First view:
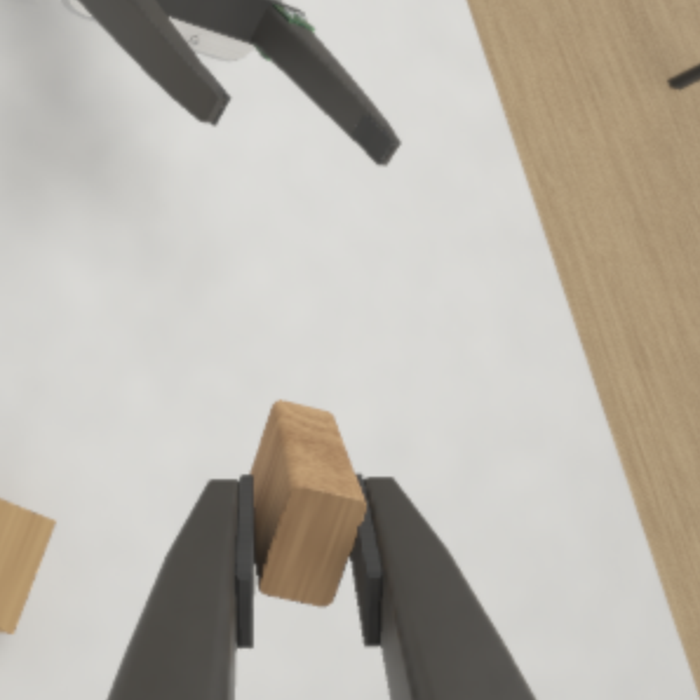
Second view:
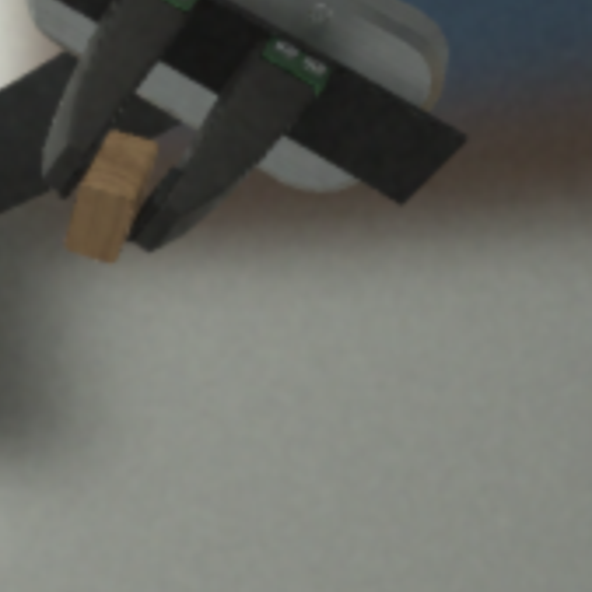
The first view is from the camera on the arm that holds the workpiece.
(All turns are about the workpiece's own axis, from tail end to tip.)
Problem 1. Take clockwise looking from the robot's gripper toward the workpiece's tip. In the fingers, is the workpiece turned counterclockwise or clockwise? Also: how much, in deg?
clockwise, 17.7 degrees
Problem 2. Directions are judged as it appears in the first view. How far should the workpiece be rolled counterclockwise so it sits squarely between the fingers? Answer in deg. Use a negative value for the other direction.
+17.7
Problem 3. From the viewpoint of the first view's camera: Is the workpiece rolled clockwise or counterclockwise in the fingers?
clockwise
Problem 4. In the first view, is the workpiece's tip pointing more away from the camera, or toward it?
away
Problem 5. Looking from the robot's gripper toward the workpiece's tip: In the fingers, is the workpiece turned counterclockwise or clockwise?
clockwise
